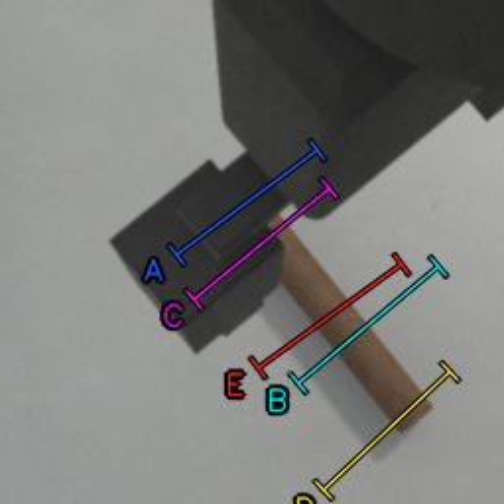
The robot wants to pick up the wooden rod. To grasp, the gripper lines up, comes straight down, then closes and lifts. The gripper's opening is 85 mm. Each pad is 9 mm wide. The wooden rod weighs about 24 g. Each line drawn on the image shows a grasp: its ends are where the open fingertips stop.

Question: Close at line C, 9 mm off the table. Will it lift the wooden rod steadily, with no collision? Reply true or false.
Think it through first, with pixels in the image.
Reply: Open fingertips: (193, 299) and (329, 188)
Way in: clear.
The fingers overlap it by 11 mm from their tips.
Width at the pads: 19 mm
Once gripped, the pads press on it head-on.
Weight: about 24 g
Center of mass: (335, 318), 51 mm horizontally from the middle of where it's gripped
The pads can hold that.
Answer: true
